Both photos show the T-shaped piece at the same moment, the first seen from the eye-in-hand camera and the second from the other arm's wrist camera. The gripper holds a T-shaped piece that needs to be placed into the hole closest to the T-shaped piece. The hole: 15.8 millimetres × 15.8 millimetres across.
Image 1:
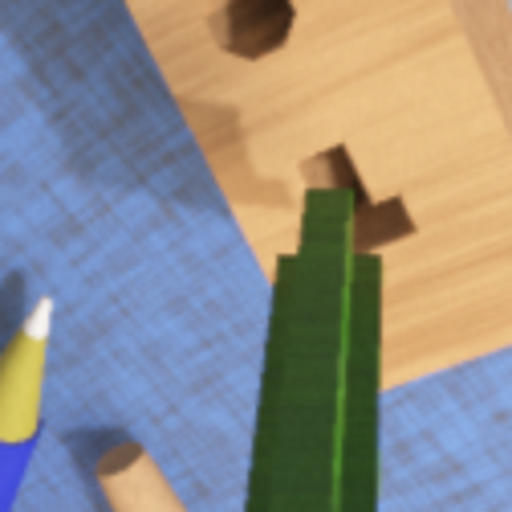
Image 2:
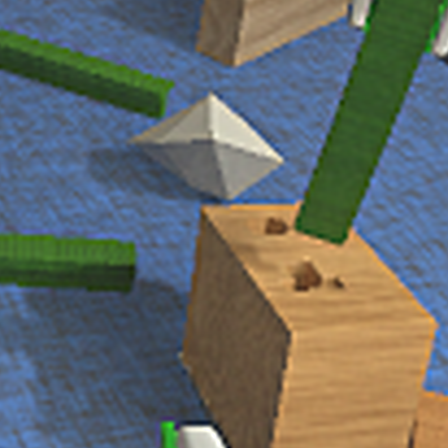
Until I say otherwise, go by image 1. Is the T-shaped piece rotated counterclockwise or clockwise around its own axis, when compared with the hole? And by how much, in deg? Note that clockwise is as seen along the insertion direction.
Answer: Clockwise, 26.4°
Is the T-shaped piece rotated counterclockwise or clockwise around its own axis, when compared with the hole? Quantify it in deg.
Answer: Clockwise, 26.4°
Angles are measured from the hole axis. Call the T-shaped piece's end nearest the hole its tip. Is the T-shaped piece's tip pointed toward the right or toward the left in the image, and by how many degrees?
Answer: Toward the left, 9.0°
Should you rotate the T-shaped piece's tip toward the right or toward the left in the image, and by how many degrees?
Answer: Toward the right, 9.0°
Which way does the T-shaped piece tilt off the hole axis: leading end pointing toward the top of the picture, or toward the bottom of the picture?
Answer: Up
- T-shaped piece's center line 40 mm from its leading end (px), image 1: (312, 445)
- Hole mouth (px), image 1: (342, 202)
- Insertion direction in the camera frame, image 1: [0.16, -0.48, 0.86]
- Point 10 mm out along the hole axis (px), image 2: (311, 241)
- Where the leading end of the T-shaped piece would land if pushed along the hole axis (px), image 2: (311, 274)
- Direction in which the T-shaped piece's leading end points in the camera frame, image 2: [-0.18, 0.69, 0.70]
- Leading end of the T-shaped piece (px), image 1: (329, 233)
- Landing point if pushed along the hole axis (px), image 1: (352, 197)
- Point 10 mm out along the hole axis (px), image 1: (326, 225)
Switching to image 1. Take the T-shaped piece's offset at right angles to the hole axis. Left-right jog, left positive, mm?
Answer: 1.5 mm
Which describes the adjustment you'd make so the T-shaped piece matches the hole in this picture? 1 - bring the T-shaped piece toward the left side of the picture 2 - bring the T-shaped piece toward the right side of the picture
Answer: 1
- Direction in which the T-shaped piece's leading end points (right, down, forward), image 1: [0.00, -0.68, 0.73]
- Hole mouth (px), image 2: (306, 274)
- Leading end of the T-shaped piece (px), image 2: (320, 223)
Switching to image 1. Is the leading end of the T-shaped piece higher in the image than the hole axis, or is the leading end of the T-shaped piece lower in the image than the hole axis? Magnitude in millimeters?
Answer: Higher, 0.8 mm
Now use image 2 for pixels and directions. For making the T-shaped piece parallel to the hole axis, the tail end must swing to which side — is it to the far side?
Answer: Yes
